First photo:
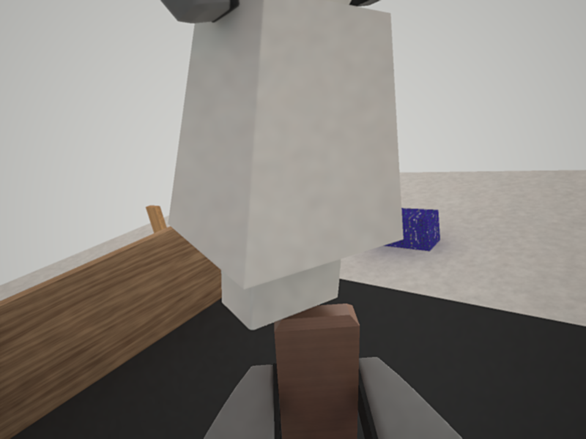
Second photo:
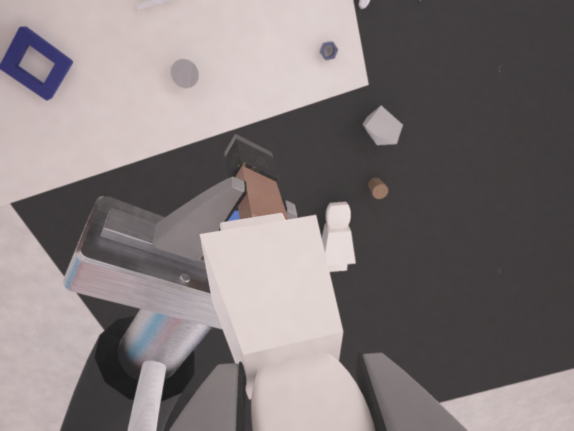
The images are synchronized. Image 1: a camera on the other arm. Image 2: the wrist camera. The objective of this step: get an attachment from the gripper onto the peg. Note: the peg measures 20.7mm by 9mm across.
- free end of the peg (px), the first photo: [314, 311]
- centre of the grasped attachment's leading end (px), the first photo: [281, 299]
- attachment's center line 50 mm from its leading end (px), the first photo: [289, 85]
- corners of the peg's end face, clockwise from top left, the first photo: [281, 307], [346, 303], [350, 314], [281, 319]
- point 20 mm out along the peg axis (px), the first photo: [313, 238]
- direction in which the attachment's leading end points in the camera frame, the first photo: [-0.04, 0.93, 0.36]
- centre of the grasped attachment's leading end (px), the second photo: [252, 230]
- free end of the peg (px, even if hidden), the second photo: [267, 232]
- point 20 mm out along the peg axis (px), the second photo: [275, 263]
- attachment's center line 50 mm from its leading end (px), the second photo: [282, 328]
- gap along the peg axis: 4 mm
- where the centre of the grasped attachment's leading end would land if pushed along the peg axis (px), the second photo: [251, 225]
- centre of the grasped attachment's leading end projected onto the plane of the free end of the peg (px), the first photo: [281, 312]
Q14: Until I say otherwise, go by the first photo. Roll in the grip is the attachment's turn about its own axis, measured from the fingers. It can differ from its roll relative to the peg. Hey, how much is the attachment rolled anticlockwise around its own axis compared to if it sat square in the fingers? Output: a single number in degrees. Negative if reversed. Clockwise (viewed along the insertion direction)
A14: 0
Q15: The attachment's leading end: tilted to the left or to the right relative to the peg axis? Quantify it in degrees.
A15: left, 5 deg
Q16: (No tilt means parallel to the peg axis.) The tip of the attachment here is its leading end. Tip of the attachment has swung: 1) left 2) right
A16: 1
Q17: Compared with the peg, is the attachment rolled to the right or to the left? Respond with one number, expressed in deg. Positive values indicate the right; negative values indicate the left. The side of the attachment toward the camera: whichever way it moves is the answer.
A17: 33
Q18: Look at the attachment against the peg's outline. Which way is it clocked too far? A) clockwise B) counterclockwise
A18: B
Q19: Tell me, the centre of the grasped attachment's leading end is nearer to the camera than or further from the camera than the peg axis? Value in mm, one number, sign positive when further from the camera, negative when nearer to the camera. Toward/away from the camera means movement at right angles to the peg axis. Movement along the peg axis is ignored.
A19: 0
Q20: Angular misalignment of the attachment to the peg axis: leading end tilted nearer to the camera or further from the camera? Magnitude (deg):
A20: 0 deg
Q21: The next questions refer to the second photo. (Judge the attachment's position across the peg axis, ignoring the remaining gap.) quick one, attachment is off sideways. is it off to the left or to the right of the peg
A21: to the left
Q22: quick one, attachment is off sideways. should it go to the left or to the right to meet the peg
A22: to the right
